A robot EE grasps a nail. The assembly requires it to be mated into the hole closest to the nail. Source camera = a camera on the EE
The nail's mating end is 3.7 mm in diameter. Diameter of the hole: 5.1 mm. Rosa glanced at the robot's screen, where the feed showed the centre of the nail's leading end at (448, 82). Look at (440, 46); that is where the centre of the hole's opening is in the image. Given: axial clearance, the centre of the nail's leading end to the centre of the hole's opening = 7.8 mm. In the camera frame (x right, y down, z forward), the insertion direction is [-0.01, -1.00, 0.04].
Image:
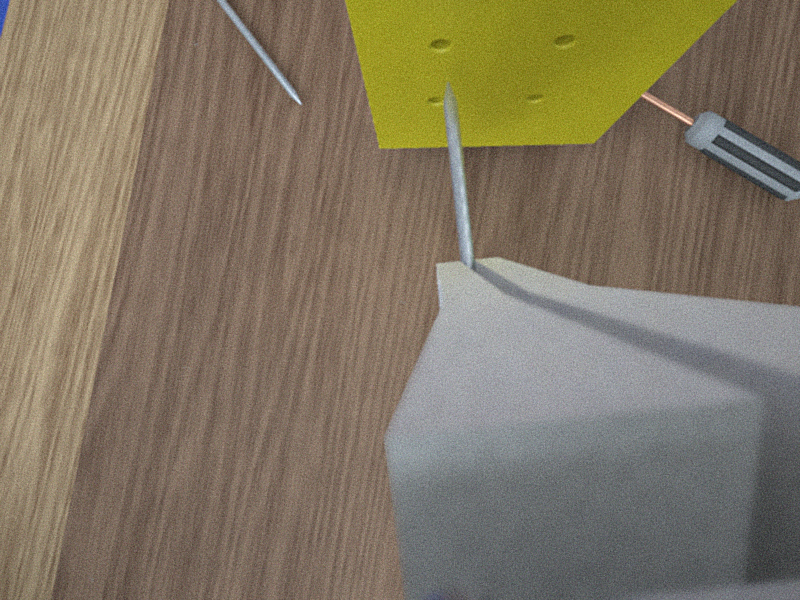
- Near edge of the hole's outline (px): (440, 40)
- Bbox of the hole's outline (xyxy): [430, 40, 450, 51]
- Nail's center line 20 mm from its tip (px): (456, 156)
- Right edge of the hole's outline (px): (450, 45)
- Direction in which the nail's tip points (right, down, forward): [-0.10, -0.99, 0.04]
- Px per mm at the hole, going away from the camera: 2.2
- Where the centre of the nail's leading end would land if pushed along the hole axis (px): (447, 53)
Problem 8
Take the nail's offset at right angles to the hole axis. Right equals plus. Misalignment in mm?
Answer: 1.8 mm
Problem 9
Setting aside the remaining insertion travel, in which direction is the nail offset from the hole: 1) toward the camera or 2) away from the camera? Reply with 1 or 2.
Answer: 2
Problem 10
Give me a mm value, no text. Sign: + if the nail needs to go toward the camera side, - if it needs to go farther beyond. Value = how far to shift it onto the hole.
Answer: 3.8
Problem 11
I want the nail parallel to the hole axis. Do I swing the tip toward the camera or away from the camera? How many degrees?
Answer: 0.5 degrees away
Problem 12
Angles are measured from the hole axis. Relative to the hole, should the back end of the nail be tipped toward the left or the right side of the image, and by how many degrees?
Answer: Toward the left side, 5.3 degrees
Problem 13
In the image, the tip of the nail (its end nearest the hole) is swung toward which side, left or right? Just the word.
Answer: left
